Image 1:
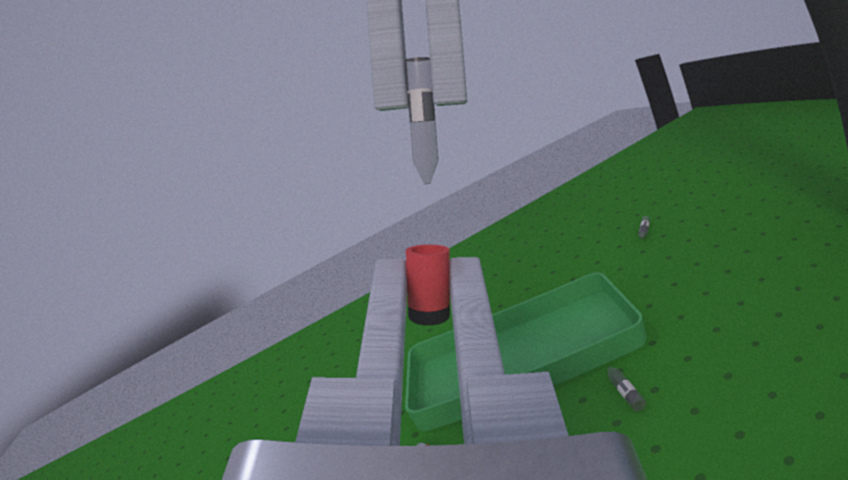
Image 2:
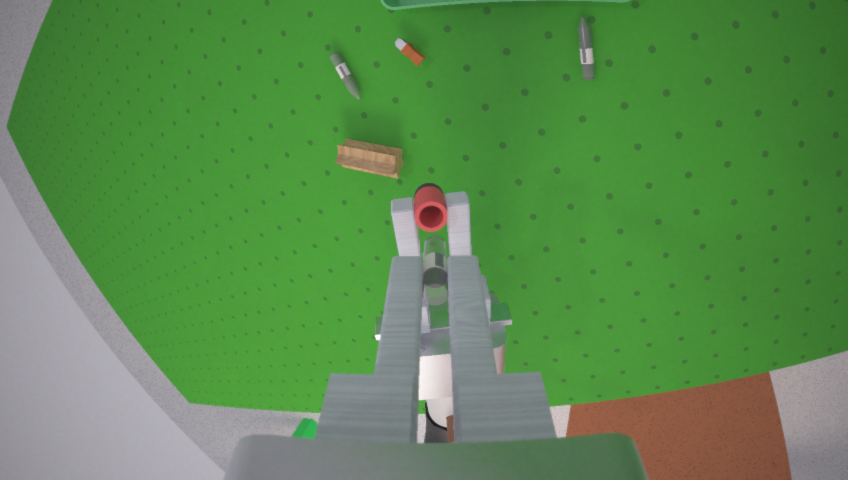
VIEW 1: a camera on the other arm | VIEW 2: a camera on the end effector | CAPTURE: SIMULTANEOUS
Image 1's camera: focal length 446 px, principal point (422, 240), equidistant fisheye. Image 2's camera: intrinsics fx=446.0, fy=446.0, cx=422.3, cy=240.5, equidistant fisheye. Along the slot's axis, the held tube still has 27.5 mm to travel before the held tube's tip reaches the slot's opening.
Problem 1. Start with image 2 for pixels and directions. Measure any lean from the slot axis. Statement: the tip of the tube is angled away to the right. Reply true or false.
true
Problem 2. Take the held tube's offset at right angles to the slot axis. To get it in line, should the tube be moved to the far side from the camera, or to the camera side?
To the far side from the camera, 1 mm.
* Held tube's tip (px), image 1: (427, 183)
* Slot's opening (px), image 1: (427, 249)
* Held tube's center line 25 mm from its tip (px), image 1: (422, 123)
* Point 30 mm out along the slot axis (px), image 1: (425, 178)
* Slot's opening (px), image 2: (431, 216)
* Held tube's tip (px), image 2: (434, 236)
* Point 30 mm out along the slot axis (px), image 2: (434, 241)
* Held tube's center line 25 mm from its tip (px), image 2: (435, 261)
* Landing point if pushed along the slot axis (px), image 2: (432, 214)
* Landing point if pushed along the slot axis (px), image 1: (428, 248)
